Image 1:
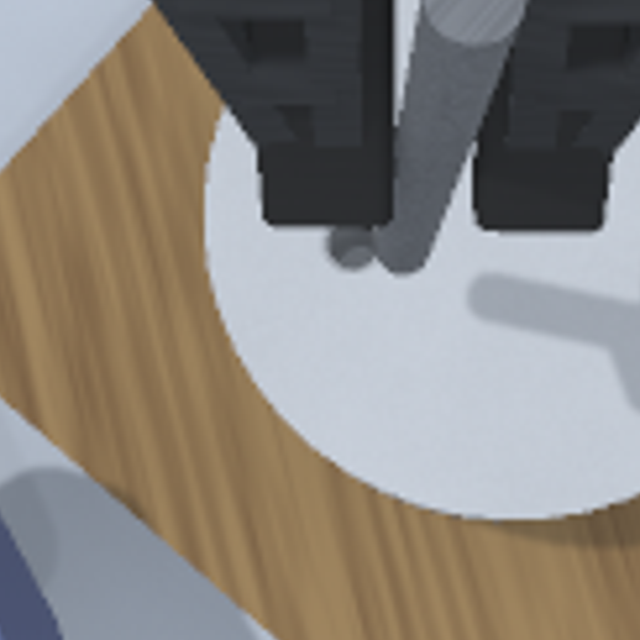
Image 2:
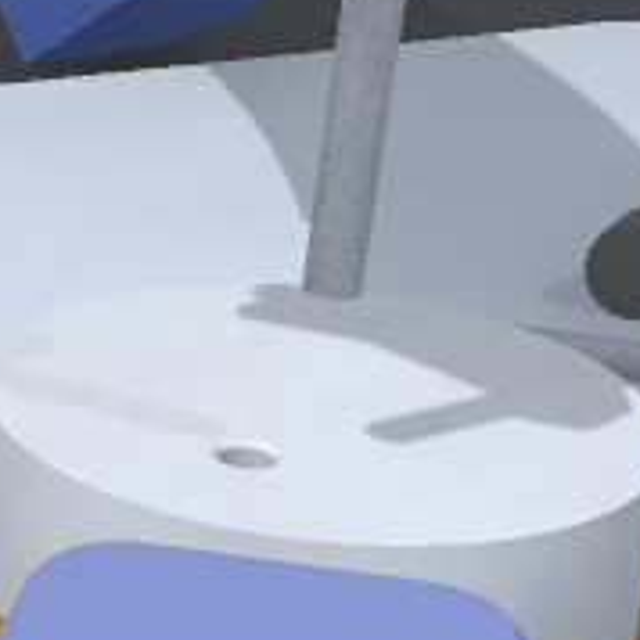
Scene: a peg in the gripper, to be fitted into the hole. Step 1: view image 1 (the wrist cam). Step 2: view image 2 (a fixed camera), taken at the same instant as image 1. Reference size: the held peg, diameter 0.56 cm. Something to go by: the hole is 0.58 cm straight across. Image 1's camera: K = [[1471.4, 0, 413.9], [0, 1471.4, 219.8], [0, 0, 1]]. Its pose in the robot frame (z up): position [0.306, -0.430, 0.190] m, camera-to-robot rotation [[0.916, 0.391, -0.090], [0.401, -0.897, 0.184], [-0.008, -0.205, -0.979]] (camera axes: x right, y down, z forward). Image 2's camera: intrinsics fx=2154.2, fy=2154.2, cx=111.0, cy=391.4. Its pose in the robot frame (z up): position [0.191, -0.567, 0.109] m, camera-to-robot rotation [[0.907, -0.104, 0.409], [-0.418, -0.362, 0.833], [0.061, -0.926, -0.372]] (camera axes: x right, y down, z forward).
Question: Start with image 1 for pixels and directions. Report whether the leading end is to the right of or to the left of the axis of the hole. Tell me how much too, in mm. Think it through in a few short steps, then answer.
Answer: Leading end at x=402, y=248, hole at x=353, y=242
Gap along the axis ≈ 16.1 mm
Pushed straight in, it lands at x=405, y=275
Its miss has a component of 51.8 px to the right
Scale that way ≈ 8.93 px/mm
Offset = 51.8 / 8.93 = 5.8 mm
Final answer: Right, 5.8 mm
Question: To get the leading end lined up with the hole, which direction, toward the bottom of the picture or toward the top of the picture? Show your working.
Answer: Leading end at x=402, y=248, hole at x=353, y=242
Gap along the axis ≈ 16.1 mm
Pushed straight in, it lands at x=405, y=275
Its miss has a component of 32.5 px toward the bottom of the picture
Scale that way ≈ 8.79 px/mm
Offset = 32.5 / 8.79 = 3.7 mm
Final answer: Up
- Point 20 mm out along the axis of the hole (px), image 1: x=343, y=204
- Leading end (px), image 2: x=331, y=291
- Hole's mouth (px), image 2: x=247, y=453
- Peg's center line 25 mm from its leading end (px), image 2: x=370, y=23
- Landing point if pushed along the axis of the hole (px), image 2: x=314, y=449
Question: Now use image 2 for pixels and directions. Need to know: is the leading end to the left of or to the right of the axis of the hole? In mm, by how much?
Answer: Right, 6.4 mm
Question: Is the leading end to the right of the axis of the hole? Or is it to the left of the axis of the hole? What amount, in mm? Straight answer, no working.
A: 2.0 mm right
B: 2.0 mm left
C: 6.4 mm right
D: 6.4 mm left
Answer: C
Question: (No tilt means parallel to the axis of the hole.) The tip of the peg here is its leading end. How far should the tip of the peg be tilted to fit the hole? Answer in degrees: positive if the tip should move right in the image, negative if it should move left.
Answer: +2°
